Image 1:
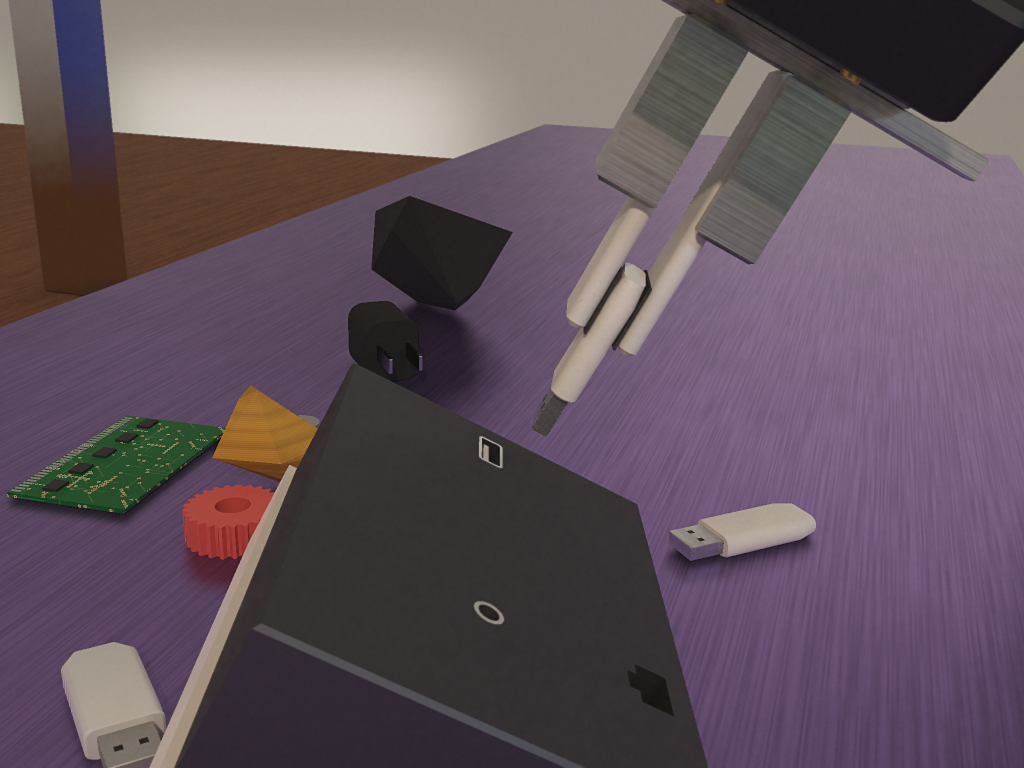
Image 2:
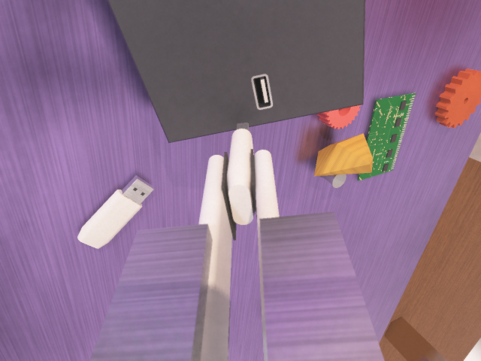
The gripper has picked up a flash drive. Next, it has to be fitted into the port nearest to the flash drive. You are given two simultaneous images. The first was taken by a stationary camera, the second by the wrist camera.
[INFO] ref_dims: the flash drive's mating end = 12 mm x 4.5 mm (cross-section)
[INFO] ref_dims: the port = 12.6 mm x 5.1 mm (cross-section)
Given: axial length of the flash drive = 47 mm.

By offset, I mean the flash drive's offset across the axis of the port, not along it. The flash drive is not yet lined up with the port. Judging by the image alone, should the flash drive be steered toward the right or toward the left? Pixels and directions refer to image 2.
Toward the right
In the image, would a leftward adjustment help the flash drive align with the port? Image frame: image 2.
No
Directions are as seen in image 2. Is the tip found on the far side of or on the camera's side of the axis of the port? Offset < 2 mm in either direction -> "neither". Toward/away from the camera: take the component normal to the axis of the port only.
far side
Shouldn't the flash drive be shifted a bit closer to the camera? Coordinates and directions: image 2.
Yes
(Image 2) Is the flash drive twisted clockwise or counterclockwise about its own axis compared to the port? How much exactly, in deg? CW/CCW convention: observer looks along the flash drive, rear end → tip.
clockwise, 5°
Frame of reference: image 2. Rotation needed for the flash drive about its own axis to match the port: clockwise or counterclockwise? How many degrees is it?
counterclockwise, 5°
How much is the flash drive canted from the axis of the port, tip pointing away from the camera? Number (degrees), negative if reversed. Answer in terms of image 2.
+6
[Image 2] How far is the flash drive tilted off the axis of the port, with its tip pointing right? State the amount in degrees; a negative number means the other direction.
+1
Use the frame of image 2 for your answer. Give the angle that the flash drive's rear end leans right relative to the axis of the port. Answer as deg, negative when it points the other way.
-1
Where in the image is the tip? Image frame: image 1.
(540, 423)
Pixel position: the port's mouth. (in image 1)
(490, 452)
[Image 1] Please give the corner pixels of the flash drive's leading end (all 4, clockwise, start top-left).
(535, 409), (550, 417), (546, 437), (531, 429)
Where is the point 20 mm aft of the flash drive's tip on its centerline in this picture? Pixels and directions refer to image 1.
(579, 361)
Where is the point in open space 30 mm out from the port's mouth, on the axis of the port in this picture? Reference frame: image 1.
(550, 350)
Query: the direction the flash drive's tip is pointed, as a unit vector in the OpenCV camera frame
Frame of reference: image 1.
[-0.48, 0.79, 0.39]
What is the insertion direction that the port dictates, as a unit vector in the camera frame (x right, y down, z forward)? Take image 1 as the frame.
[-0.48, 0.83, 0.30]
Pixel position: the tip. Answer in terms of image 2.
(244, 136)
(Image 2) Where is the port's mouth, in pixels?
(262, 92)
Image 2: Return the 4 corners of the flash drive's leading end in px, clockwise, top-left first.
(236, 123), (248, 122), (251, 149), (240, 150)
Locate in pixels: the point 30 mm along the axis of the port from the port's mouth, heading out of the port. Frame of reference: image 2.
(266, 129)
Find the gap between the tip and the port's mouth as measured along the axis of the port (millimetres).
8.1 mm
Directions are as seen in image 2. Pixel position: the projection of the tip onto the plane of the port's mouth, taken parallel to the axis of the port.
(244, 127)
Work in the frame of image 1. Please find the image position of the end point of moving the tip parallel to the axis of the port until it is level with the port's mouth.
(525, 448)
